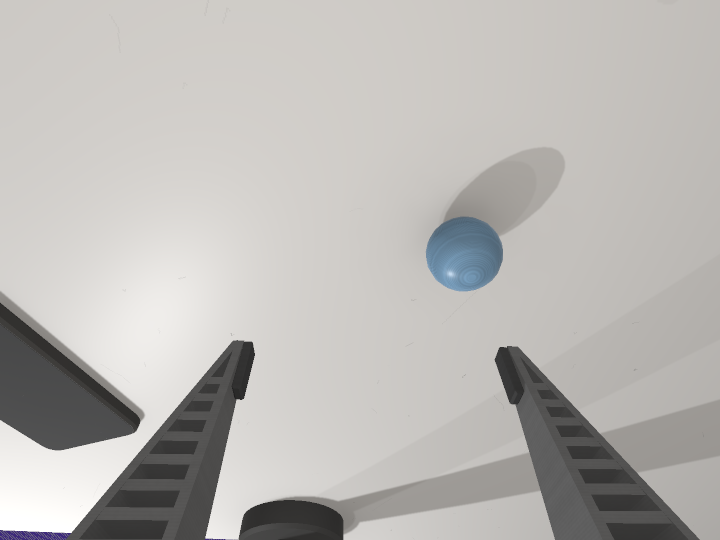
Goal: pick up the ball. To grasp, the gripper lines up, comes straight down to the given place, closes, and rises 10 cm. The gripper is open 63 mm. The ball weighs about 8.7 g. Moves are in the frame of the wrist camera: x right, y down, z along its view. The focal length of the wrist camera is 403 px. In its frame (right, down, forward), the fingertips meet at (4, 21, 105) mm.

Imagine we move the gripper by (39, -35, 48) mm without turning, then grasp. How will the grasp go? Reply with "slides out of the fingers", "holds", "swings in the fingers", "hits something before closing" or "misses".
slides out of the fingers
